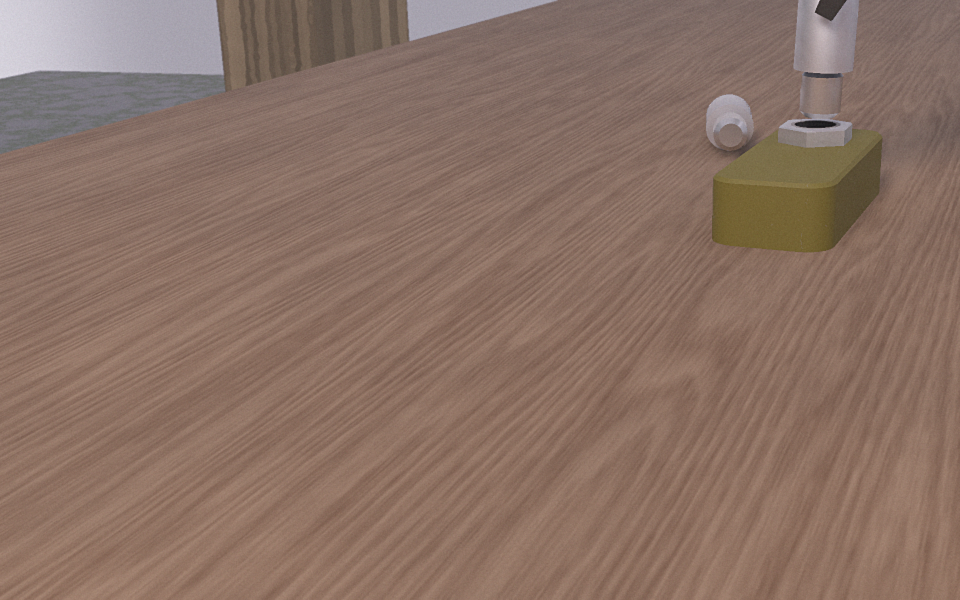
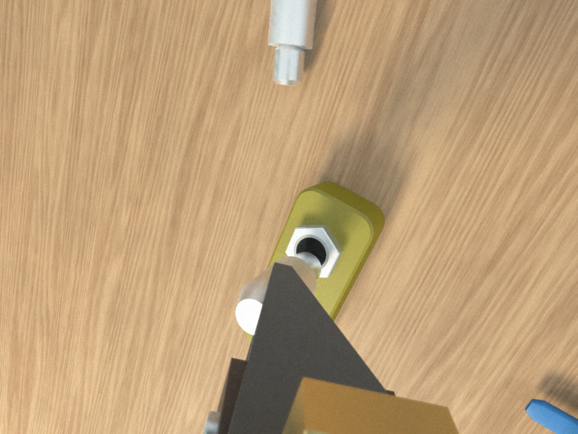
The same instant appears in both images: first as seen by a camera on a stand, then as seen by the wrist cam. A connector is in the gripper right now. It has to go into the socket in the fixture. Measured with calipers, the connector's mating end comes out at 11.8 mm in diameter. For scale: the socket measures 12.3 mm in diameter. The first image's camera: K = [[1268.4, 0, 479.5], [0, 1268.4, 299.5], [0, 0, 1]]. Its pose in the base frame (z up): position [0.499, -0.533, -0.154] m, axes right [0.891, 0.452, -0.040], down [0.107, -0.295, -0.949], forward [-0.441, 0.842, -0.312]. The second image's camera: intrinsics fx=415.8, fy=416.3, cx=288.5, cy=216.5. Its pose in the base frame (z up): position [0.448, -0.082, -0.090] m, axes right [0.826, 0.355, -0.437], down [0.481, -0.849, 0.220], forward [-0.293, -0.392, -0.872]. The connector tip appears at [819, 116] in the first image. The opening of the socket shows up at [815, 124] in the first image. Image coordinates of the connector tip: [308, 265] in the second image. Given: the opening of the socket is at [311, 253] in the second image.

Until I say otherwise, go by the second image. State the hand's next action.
Tilt the connector's back end 2.0° left, pivoting on its tip. Shift the connector 4.0 mm up in the image. Then slide it straight in.
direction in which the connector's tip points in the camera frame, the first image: [0.01, 0.95, 0.32]
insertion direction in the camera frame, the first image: [0.04, 0.95, 0.31]
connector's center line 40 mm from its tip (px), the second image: [257, 312]
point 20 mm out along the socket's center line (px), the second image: [287, 270]
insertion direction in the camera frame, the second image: [0.44, -0.22, 0.87]
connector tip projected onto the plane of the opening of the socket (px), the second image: [311, 263]
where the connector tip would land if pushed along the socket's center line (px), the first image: [818, 126]
